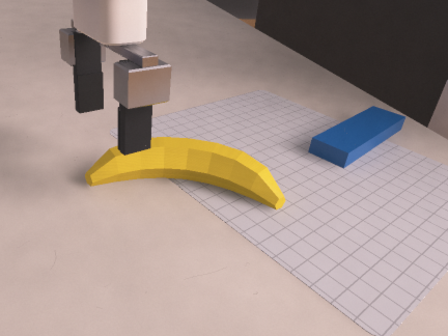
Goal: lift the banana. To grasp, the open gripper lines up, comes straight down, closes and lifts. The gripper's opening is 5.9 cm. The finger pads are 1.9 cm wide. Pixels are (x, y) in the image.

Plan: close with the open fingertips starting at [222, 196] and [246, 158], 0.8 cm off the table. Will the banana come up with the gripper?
Yes.
